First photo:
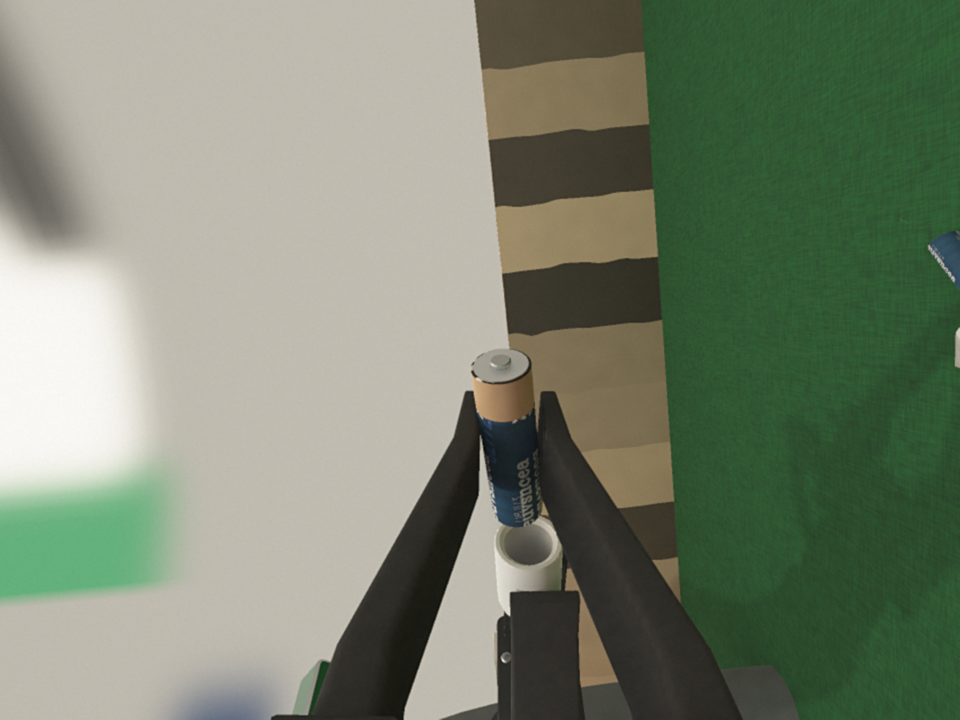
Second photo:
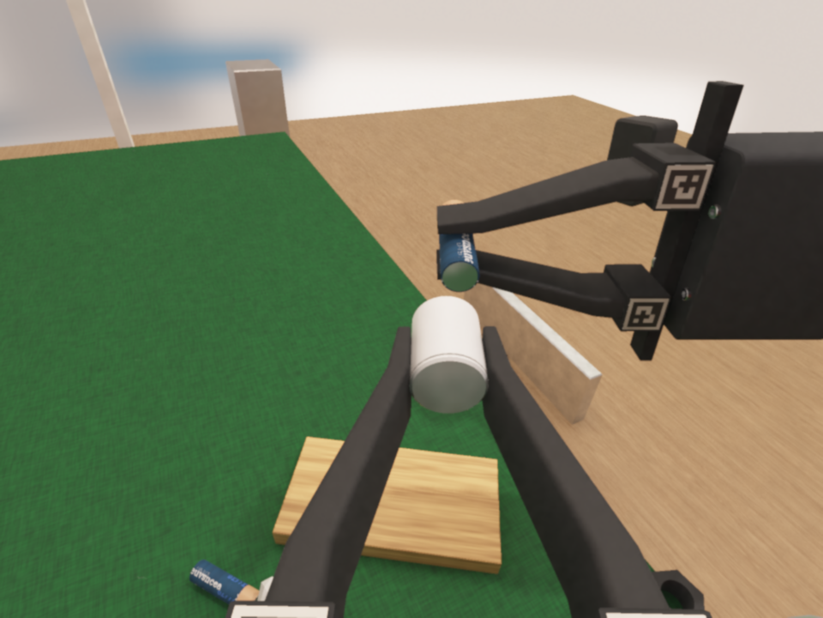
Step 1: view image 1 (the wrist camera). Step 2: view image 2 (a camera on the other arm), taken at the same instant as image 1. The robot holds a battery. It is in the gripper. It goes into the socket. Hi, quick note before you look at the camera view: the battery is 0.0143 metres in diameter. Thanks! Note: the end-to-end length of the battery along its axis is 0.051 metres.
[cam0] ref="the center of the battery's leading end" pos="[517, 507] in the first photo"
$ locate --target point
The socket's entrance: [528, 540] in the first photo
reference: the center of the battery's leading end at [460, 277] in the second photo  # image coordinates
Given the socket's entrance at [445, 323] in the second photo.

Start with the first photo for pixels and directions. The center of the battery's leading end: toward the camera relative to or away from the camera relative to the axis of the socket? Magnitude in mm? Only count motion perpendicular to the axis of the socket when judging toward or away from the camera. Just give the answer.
Toward, 6.3 mm

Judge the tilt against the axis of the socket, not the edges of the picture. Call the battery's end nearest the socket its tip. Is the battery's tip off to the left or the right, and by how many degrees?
The right, 3°

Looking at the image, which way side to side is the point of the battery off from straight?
Right
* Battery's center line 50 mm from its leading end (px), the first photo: [500, 364]
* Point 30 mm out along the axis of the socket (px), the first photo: [527, 475]
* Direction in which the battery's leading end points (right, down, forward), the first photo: [0.12, 0.82, 0.56]
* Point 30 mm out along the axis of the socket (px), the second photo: [442, 275]
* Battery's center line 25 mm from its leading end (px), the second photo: [456, 242]
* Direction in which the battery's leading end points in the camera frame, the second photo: [-0.03, 0.63, -0.78]
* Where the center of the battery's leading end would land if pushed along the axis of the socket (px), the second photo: [464, 315]
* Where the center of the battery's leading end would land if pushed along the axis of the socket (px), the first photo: [518, 557]

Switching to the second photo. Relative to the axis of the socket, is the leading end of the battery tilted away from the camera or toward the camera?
Away

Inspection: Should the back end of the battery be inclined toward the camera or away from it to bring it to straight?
The back end should be inclined 3° away from the camera.
